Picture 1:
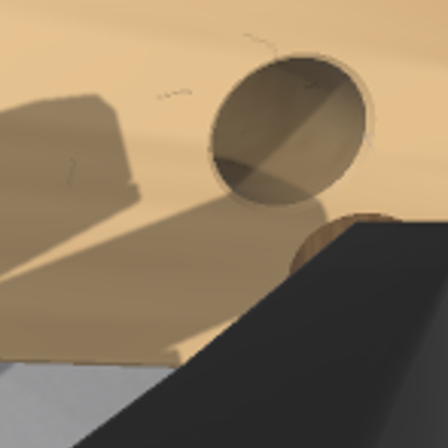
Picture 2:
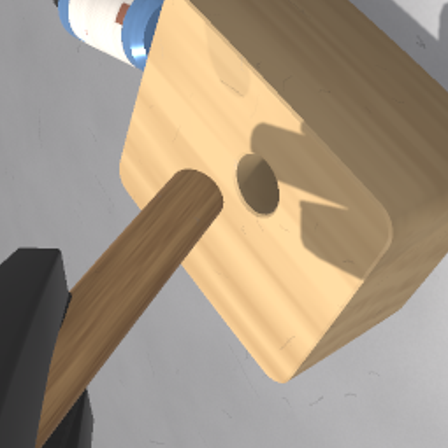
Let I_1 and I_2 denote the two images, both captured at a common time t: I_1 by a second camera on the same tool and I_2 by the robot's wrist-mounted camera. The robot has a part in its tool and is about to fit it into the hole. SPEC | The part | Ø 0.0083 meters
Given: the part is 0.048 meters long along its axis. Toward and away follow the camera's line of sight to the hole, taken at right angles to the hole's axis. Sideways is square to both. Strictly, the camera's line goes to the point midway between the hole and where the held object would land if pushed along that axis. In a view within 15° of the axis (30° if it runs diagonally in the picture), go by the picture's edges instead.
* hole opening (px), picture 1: (294, 134)
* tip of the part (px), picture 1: (364, 280)
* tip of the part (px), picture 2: (196, 194)
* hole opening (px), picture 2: (255, 185)
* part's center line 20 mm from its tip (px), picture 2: (120, 285)
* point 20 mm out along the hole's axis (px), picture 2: (148, 227)
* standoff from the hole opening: 13.4 mm
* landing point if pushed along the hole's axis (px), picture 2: (267, 167)
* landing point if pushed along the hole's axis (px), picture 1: (263, 202)
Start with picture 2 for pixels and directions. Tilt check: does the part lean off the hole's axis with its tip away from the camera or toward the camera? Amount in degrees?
15° away
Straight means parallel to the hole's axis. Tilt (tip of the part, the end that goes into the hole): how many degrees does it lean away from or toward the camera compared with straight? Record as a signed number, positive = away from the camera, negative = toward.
15°
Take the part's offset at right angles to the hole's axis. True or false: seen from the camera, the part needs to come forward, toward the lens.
False
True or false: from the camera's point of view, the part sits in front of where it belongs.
True
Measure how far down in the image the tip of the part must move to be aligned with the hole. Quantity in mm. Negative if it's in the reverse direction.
+1.9
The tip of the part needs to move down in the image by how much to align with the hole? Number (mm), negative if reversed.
+1.9
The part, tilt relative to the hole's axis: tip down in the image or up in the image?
up
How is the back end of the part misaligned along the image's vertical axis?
Tilted down
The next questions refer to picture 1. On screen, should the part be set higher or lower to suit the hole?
higher
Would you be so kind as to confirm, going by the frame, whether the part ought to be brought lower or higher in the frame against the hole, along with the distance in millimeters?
Higher, 4.5 mm
